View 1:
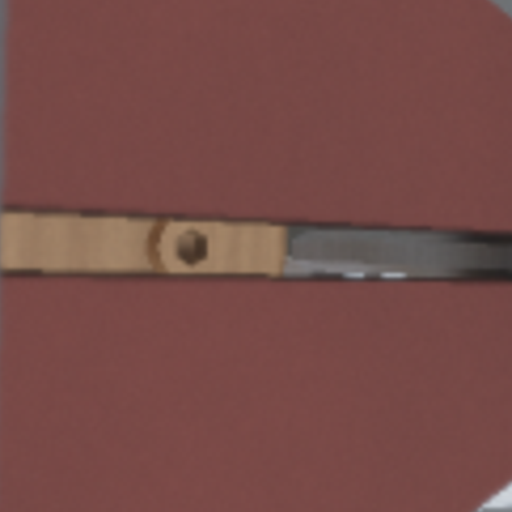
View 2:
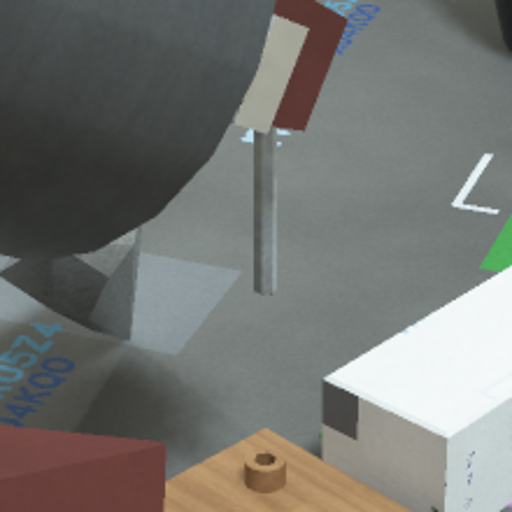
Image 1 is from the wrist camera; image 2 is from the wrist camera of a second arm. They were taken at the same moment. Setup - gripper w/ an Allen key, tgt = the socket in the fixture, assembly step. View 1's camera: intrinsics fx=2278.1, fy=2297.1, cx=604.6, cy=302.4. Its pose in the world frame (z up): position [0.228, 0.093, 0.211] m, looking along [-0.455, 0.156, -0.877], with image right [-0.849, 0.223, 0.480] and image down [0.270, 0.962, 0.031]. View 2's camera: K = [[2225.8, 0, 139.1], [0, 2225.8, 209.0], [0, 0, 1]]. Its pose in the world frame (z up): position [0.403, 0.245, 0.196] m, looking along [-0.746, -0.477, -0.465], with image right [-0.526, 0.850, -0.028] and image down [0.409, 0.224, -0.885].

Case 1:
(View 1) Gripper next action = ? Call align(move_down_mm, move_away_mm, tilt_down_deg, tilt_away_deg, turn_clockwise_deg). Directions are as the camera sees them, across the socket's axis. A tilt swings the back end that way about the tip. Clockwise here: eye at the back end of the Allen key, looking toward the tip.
align(0.0, -0.1, 0, 0, 0)
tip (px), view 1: [307, 250]
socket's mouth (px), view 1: [191, 247]
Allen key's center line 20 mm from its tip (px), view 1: [407, 254]
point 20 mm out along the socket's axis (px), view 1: [268, 249]
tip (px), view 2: [265, 290]
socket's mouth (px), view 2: [265, 459]
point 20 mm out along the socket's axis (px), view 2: [264, 343]
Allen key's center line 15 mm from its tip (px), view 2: [265, 196]
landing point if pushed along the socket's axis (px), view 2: [265, 459]
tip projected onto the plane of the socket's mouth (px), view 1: [192, 247]
